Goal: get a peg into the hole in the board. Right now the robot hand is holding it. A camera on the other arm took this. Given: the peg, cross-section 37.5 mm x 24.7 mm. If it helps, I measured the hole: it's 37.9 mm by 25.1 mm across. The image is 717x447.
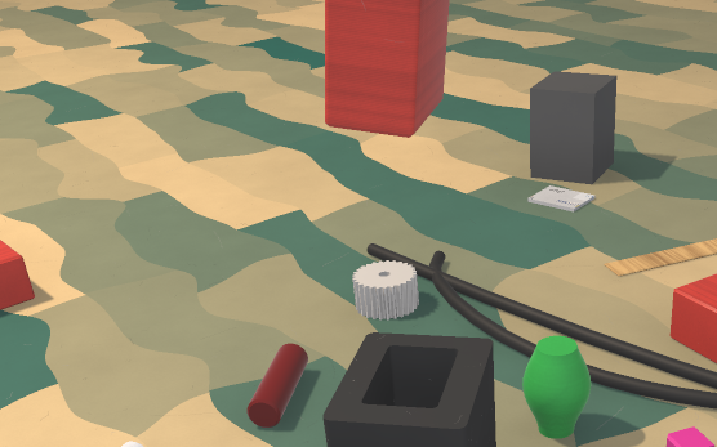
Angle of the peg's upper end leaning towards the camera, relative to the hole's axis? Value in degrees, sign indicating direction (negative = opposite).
1
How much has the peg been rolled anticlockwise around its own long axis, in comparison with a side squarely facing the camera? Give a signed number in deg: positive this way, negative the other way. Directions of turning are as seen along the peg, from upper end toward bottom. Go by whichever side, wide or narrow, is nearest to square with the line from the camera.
-15
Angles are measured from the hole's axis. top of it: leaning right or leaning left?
right
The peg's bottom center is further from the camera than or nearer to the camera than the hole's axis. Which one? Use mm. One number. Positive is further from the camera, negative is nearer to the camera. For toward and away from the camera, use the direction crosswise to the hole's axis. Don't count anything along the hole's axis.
-5
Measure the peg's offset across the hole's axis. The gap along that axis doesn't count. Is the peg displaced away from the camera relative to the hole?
No
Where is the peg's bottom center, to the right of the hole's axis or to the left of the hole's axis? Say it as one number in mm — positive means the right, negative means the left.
-1
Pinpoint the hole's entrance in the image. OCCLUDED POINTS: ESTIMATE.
(411, 375)
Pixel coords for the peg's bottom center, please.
(386, 113)
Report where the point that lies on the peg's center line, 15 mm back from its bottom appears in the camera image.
(388, 58)
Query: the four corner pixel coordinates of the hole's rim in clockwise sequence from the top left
(389, 345), (459, 348), (436, 408), (360, 403)
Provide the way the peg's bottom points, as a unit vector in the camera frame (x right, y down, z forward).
[-0.07, 0.84, 0.54]
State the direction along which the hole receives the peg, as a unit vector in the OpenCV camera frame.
[0.05, 0.85, 0.53]
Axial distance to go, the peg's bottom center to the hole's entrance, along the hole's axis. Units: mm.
89 mm
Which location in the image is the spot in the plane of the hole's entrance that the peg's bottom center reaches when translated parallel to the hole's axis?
(409, 382)
